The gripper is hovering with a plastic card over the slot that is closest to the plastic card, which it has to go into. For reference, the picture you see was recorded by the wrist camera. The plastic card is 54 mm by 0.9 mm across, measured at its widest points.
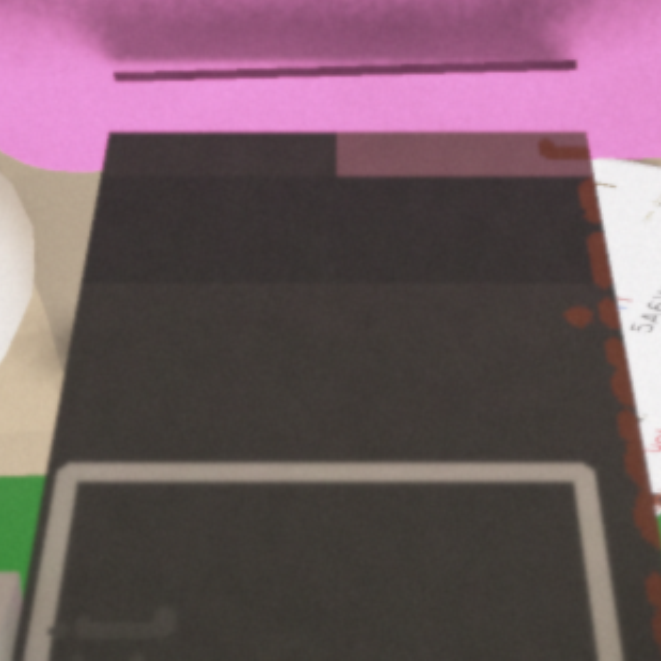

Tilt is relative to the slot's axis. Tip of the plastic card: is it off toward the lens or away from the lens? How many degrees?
Away from the lens, 10°
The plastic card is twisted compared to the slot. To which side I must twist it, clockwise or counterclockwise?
Counterclockwise
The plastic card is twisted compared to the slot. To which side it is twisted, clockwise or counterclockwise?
Clockwise
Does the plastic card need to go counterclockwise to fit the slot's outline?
Yes
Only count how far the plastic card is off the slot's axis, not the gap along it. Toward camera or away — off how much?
1.4 mm toward the camera.
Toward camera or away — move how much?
1.4 mm away from the camera.
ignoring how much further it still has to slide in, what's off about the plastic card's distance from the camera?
it's too close
